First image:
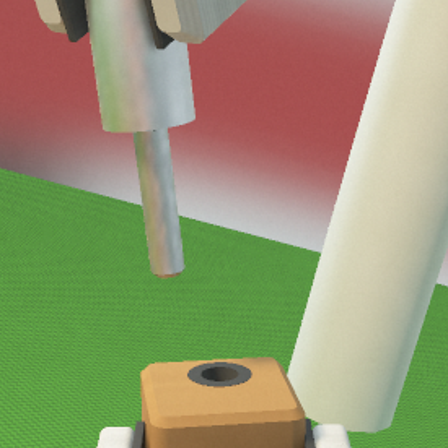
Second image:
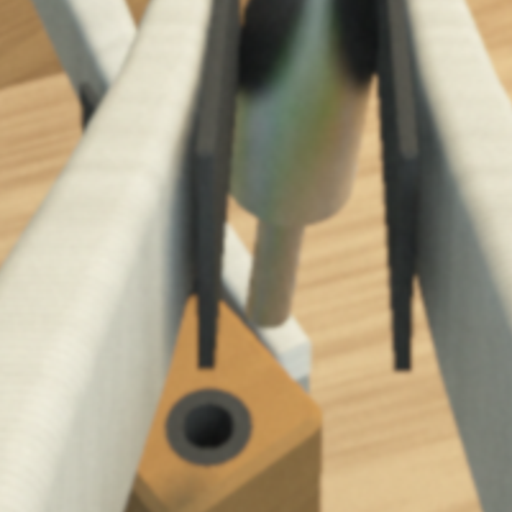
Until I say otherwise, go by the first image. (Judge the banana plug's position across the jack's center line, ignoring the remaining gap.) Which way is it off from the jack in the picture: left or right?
Left
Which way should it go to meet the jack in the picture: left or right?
Right
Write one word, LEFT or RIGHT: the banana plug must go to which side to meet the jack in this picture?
RIGHT
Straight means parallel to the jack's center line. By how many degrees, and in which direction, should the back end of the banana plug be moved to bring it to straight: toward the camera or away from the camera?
2°, toward the camera
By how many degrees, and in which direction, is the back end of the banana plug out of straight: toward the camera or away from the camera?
2°, away from the camera
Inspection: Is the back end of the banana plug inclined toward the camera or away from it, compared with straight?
The back end is inclined 2° away from the camera.
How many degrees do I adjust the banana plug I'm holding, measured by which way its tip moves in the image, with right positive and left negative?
-6°
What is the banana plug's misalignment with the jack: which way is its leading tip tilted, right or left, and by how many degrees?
Right, 6 degrees
